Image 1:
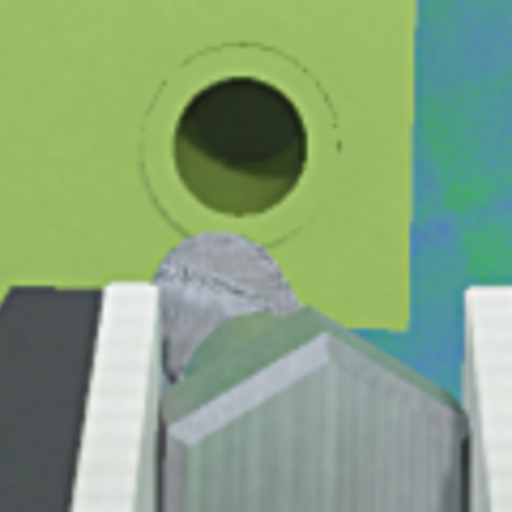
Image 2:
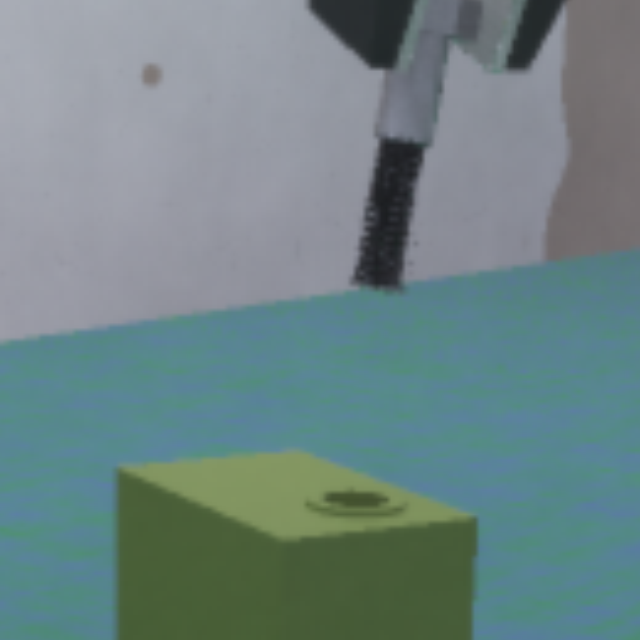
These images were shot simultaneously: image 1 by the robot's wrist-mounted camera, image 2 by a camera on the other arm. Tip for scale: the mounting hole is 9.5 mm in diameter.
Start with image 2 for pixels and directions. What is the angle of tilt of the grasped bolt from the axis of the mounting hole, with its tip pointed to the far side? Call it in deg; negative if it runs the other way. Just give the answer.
-5
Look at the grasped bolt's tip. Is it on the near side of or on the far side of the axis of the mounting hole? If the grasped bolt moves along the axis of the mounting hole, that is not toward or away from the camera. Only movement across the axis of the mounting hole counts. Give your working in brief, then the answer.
Tip at (378, 289), mounting hole at (355, 498)
Gap along the axis ≈ 28.8 mm
Pushed straight in, it lands at (369, 505)
Its miss has a component of 5.9 px to the near side
Scale that way ≈ 1.67 px/mm
Offset = 5.9 / 1.67 = 3.5 mm
So: near side
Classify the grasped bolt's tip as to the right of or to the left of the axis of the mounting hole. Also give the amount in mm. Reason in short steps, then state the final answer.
Tip at (378, 289), mounting hole at (355, 498)
Gap along the axis ≈ 28.8 mm
Pushed straight in, it lands at (369, 505)
Its miss has a component of 14.4 px right
Scale that way ≈ 7.36 px/mm
Offset = 14.4 / 7.36 = 2.0 mm
So: right, 2.0 mm
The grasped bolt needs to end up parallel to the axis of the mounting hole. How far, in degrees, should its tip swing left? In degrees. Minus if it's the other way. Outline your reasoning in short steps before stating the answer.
Tip at (378, 289)
30 mm back along its center line: (418, 52)
If it were straight, that would be at (387, 48)
The difference has a component of 31.0 px right
At about 7.89 px/mm, that's 31.0 / 7.89 = 3.9 mm
Its back end leans asin(3.9 / 30) = 7° that way, so its tip points left
So: -7
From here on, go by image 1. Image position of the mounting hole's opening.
(240, 146)
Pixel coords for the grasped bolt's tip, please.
(215, 301)
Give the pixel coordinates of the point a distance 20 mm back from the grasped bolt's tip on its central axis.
(262, 401)
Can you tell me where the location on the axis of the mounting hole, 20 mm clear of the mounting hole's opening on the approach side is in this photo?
(229, 198)
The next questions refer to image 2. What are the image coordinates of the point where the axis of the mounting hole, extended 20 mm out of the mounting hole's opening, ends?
(360, 351)
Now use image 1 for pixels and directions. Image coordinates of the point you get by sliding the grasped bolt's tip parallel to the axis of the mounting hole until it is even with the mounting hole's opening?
(233, 206)
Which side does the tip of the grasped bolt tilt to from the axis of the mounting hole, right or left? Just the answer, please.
left
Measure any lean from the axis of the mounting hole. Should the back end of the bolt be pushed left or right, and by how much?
Left, 9°
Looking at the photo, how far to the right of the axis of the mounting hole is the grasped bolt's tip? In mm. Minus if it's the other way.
-0.5
